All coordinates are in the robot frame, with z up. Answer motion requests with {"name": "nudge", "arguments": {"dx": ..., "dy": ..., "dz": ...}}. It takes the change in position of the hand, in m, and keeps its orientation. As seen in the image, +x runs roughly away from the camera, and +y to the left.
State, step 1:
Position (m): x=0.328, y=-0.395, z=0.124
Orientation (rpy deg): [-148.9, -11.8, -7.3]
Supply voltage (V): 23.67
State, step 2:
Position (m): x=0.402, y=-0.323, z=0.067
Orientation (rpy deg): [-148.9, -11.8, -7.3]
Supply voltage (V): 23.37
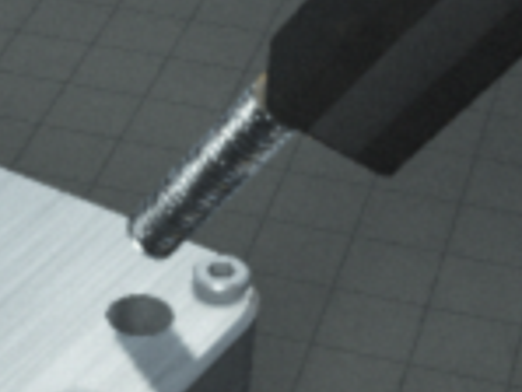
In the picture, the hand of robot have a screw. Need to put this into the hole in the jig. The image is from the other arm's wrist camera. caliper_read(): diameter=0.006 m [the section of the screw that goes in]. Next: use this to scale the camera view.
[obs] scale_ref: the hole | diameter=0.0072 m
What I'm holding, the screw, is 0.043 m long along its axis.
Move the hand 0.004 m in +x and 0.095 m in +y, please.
{"name": "nudge", "arguments": {"dx": 0.004, "dy": 0.095, "dz": 0.000}}
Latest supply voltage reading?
23.37 V
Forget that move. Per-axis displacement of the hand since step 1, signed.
x=0.074, y=0.072, z=-0.057
